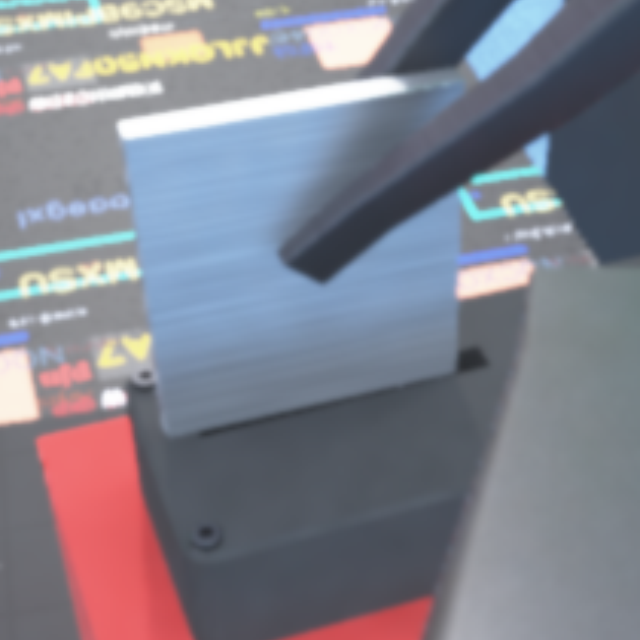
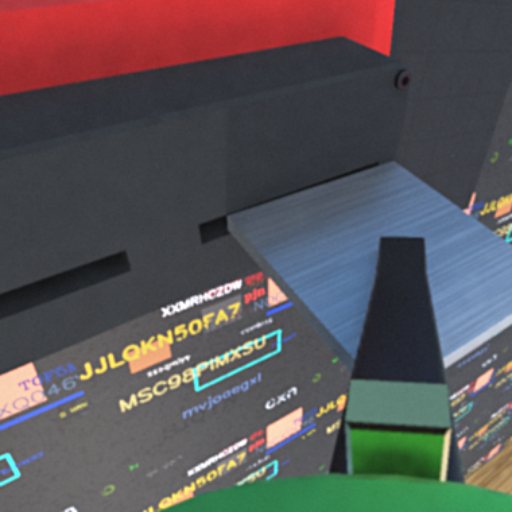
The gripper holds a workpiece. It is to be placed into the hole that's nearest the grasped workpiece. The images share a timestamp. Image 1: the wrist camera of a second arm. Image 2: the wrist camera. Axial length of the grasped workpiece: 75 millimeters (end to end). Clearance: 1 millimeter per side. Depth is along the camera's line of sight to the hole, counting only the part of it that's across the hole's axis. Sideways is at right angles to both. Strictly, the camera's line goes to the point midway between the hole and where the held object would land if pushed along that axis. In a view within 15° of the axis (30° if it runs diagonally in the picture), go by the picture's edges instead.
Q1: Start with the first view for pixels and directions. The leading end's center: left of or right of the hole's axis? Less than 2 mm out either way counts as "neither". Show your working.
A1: Leading end at (312, 397), hole at (344, 389)
Gap along the axis ≈ 0.3 mm
Pushed straight in, it lands at (312, 398)
Its miss has a component of 32.2 px left
Scale that way ≈ 4.4 px/mm
Offset = 32.2 / 4.4 = 7.3 mm
Answer: Left

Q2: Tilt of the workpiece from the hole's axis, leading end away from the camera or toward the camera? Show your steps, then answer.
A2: Leading end at (312, 397)
50 mm back along its center line: (301, 209)
If it were straight, that would be at (306, 218)
The difference has a component of 8.8 px away from the camera
At about 2.95 px/mm, that's 8.8 / 2.95 = 3.0 mm
Its rear end leans asin(3.0 / 50) = 3° that way, so its leading end points toward the camera
Answer: Toward

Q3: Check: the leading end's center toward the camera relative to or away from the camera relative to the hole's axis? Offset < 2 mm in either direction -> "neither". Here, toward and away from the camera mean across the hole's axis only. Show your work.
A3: The first view: leading end at (312, 397), hole at (344, 389)
The second view: leading end at (318, 191), hole at (298, 199)
Let g be the gap along the axis, d the offset away from the first view's camera, and s the offset to the right in the first view
s ≈ -7.3 mm
In the first view it looks -1.7 mm out along the axis: 0.73 g + 0.68 d + 0.01 s = -1.7
In the second view it looks -6.2 mm across the axis (down is positive): 0.84 d + 0.54 s = -6.2
Solving: g = 0.3 mm, d = -2.7 mm
Answer: Toward
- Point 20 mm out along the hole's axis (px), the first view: (343, 323)
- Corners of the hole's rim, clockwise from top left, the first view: (190, 414), (478, 345), (491, 365), (199, 437)
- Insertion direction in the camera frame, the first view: [-0.04, 0.70, 0.71]
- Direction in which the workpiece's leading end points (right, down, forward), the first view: [-0.02, 0.74, 0.67]
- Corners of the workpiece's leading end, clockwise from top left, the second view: (226, 215), (393, 160), (391, 173), (227, 229)
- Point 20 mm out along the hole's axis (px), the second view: (333, 228)
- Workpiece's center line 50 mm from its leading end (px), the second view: (418, 280)
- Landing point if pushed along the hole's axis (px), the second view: (317, 191)

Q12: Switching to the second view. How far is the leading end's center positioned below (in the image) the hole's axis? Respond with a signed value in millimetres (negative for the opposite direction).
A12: -6.1

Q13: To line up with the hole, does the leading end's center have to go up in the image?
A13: No

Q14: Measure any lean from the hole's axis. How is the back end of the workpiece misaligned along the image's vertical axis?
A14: Tilted down

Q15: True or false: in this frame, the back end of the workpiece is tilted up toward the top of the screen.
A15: False
